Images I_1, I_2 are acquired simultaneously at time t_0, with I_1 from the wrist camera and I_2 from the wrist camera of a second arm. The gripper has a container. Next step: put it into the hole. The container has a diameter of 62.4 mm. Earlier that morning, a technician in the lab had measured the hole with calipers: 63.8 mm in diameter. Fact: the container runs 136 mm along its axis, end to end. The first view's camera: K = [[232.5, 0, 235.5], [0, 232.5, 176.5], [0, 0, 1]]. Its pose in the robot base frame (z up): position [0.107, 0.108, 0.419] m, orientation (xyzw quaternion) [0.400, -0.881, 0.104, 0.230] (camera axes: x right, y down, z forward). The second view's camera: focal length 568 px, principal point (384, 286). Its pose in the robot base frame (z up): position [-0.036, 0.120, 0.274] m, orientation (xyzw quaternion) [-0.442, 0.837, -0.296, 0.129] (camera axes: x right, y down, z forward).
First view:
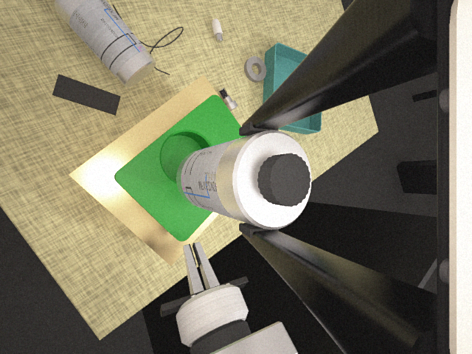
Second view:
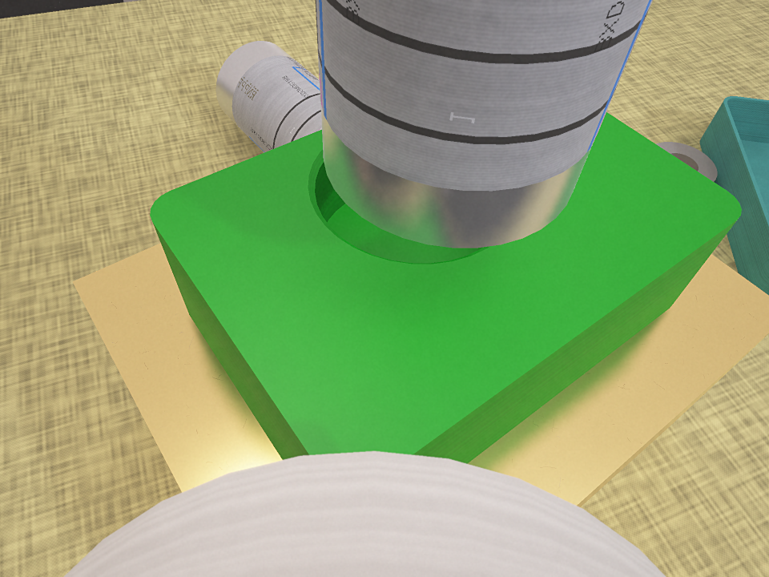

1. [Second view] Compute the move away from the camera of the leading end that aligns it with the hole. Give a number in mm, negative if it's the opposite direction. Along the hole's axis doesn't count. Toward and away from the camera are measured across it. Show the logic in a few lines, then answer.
The second view: leading end at (448, 160), hole at (414, 182)
The first view: leading end at (204, 178), hole at (189, 158)
Let g be the gap along the axis, d the offset away from the second view's camera, and s the offset to the right in the second view
s ≈ 8.5 mm
In the second view it looks 6.4 mm out along the axis: 0.75 g + 0.67 d - 0.02 s = 6.4
In the first view it looks 25.2 mm across the axis (down is positive): -0.96 d + 0.29 s = 25.2
Solving: g = 29.9 mm, d = -23.7 mm
Final answer: +23.7

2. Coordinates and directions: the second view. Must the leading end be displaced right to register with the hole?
no

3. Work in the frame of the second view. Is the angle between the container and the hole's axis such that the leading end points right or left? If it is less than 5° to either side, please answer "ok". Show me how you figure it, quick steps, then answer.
Leading end at (448, 160)
30 mm back along its center line: (467, 48)
If it were straight, that would be at (467, 48)
The difference has a component of 0.0 px right
At about 4.78 px/mm, that's 0.0 / 4.78 = 0.0 mm
Its back end leans asin(0.0 / 30) = 0° that way
Final answer: ok

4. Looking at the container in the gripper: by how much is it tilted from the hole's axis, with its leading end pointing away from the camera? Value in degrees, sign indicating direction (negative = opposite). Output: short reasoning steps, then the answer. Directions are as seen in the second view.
If it were straight, the container would be seen about 51° from end-on
It's seen about 51° from end-on
Its back end leans 51 - 51 = 0°
Final answer: 0
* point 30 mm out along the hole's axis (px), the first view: (197, 156)
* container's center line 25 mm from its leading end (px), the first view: (213, 178)
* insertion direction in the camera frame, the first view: [-0.49, 0.00, 0.87]
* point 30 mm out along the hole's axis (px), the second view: (424, 101)
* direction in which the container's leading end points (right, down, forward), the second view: [-0.05, 0.61, 0.79]
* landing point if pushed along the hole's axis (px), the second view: (434, 240)
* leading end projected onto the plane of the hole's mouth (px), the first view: (195, 178)

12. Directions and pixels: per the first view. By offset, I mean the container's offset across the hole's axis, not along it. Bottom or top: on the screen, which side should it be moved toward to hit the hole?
top

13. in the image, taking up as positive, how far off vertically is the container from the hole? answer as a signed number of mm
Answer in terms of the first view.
-24.8 mm
